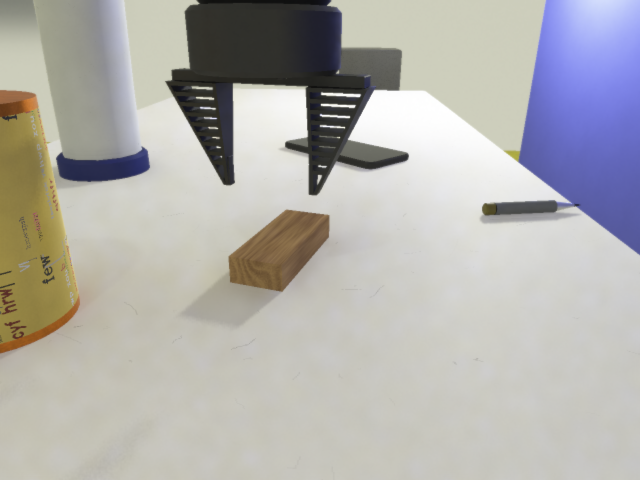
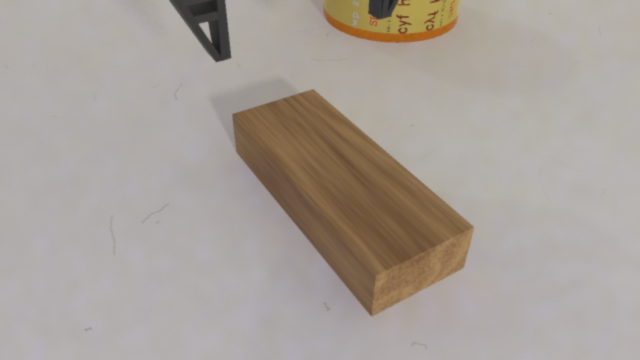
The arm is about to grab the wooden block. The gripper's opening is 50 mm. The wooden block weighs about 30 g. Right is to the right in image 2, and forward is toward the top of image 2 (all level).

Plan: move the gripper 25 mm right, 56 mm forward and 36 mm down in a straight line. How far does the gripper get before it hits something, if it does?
All the way
